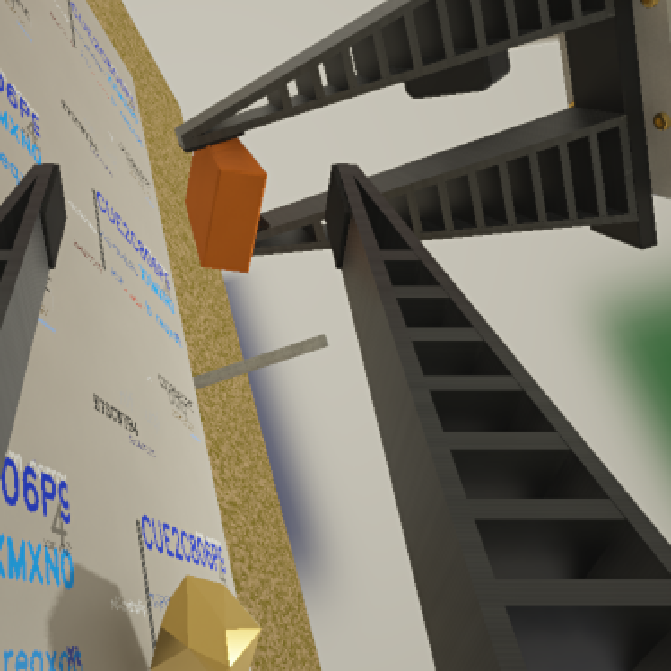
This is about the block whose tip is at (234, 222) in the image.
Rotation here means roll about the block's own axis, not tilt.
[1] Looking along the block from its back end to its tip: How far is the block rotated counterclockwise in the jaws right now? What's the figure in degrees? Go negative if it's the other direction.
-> 25
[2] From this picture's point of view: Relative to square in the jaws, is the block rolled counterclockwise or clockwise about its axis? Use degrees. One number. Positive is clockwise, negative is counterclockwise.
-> 25
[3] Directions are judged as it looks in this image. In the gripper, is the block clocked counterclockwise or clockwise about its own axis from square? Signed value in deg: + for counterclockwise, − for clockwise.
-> -25
